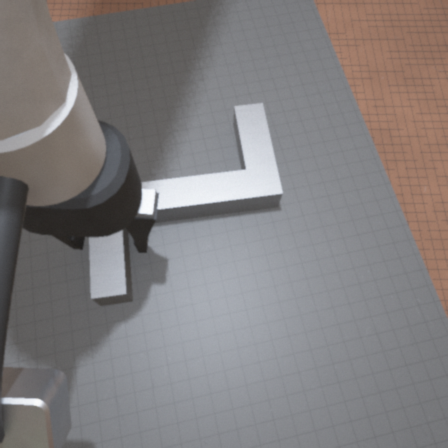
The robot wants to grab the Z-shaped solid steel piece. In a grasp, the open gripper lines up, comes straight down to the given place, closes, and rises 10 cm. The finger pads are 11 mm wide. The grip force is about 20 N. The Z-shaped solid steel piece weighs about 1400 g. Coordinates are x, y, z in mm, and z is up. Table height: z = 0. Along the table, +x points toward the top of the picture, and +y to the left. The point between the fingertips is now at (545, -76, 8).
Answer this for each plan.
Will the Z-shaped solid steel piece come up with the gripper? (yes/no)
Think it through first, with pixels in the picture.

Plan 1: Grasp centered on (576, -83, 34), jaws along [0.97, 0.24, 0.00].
Open fingertips: (112, 170) and (121, 221)
Their height above the table: 34 mm
Way in: clear.
Between the pads: nothing. They close 8 mm short of it.
Answer: no
